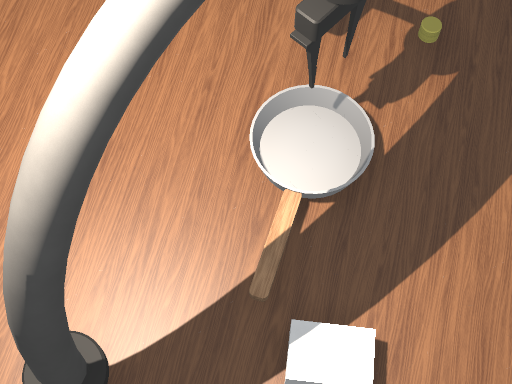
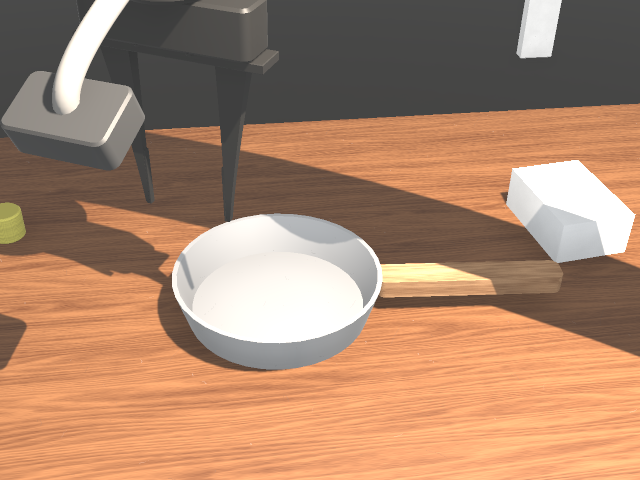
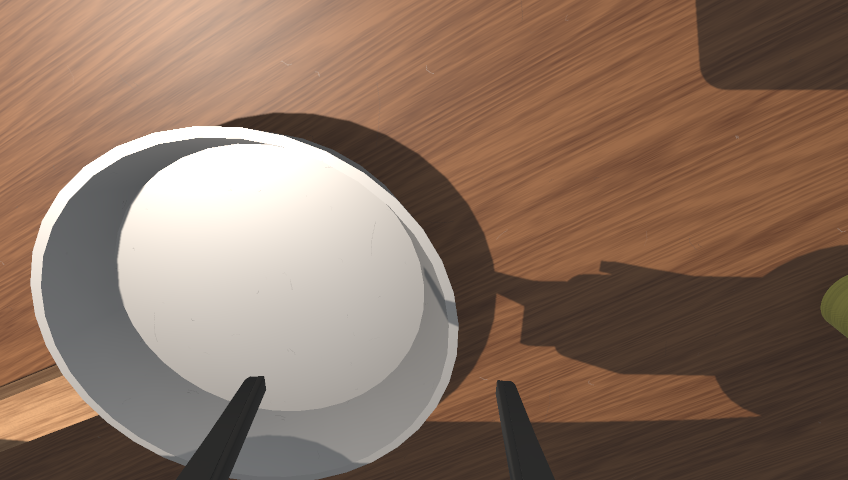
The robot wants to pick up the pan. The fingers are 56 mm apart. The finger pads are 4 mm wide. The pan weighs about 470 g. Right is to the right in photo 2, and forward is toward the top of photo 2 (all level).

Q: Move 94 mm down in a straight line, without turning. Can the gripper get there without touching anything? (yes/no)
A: no
